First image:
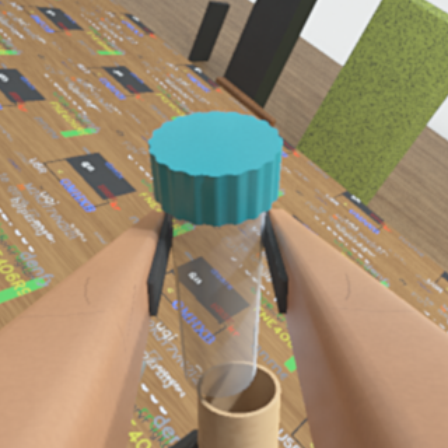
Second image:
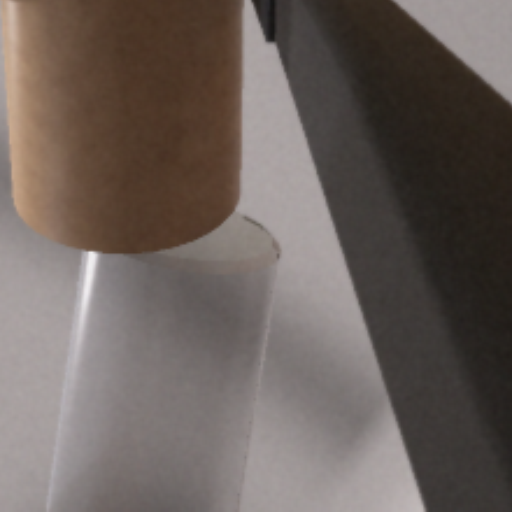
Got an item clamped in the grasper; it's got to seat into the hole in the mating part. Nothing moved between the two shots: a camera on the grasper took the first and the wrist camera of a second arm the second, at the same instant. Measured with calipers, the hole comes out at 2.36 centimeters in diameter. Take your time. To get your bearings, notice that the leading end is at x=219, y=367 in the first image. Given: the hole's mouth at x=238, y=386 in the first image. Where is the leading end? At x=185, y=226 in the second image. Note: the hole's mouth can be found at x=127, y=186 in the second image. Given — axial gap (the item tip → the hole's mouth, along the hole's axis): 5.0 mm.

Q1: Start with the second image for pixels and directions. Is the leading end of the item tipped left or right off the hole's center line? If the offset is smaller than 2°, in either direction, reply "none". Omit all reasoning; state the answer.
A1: Right
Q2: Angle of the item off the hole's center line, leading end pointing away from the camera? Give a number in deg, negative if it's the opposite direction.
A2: +14
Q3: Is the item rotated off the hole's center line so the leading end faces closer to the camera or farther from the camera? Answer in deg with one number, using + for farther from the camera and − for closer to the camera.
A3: +14
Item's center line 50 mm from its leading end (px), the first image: x=217, y=245
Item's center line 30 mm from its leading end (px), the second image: x=148, y=468
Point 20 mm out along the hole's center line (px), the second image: x=130, y=330
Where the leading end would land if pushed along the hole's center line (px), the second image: x=185, y=188
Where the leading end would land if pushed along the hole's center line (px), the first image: x=219, y=380
